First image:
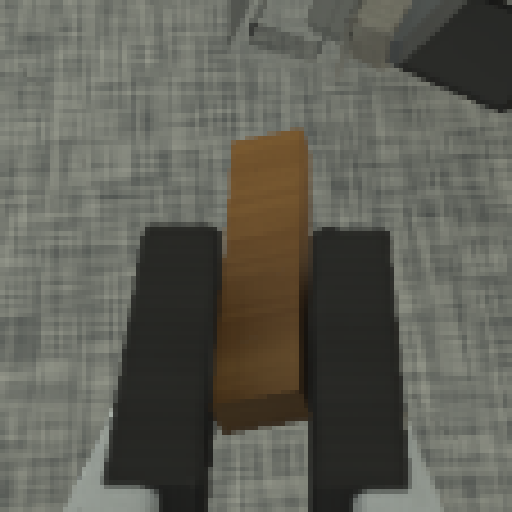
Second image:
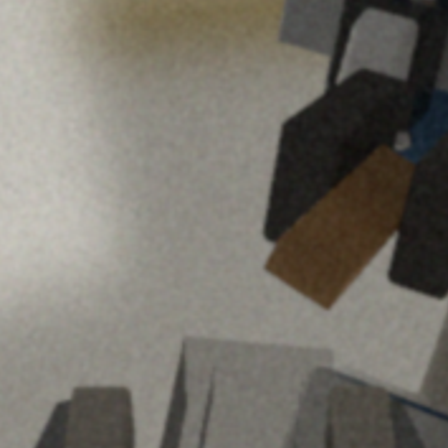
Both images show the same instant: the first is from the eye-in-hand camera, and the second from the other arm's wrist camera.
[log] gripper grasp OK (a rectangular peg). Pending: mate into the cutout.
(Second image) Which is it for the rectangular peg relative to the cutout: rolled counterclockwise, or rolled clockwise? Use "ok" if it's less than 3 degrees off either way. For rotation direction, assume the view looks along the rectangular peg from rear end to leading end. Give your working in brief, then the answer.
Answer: Across its leading end, its midline runs from [270, 253] to [337, 297]
Matched to the cutout, that would run from [266, 265] to [341, 285]
So it's rolled about 20° counterclockwise
Final answer: Counterclockwise
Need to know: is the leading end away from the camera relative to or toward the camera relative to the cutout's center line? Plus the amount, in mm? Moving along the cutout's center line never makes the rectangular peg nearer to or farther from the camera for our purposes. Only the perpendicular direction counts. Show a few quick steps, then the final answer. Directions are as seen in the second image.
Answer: Leading end at [303, 275], cutout at [258, 379]
Gap along the axis ≈ 14.2 mm
Pushed straight in, it lands at [292, 361]
Its miss has a component of 22.2 px toward the camera
Scale that way ≈ 6.28 px/mm
Offset = 22.2 / 6.28 = 3.5 mm
Final answer: 3.5 mm toward
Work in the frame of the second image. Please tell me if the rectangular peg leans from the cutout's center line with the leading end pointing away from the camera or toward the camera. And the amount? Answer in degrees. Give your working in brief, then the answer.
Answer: Leading end at [303, 275]
30 mm back along its center line: [382, 193]
If it were straight, that would be at [321, 129]
The difference has a component of 44.9 px away from the camera
At about 6.11 px/mm, that's 44.9 / 6.11 = 7.3 mm
Its rear end leans asin(7.3 / 30) = 14° that way, so its leading end points toward the camera
Final answer: 14 degrees toward
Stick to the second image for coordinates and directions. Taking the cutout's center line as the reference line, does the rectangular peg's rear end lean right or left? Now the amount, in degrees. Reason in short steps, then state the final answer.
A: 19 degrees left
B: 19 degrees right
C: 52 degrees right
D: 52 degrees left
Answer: Leading end at [303, 275]
30 mm back along its center line: [382, 193]
If it were straight, that would be at [321, 129]
The difference has a component of 70.3 px right
At about 7.27 px/mm, that's 70.3 / 7.27 = 9.7 mm
Its rear end leans asin(9.7 / 30) = 19° that way, so its leading end points left
Final answer: B
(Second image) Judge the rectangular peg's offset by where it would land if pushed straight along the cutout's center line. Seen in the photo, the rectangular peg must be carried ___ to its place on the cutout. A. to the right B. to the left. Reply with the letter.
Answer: B
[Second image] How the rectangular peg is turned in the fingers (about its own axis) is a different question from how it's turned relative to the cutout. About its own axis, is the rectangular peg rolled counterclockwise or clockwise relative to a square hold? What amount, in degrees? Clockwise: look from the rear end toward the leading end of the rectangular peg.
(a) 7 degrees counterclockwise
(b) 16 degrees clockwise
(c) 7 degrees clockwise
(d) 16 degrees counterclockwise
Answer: d
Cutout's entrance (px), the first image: [282, 42]
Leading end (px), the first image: [271, 148]
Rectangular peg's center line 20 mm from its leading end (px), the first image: [266, 267]
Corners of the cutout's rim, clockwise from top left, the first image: [250, 20], [317, 42], [315, 64], [249, 43]
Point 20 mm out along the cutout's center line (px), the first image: [228, 161]
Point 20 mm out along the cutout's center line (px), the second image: [275, 262]
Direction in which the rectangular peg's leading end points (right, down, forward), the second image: [-0.42, 0.46, -0.78]
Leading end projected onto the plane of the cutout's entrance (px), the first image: [307, 65]
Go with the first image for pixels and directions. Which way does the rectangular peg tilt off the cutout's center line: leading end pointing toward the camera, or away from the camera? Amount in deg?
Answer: 19 degrees away
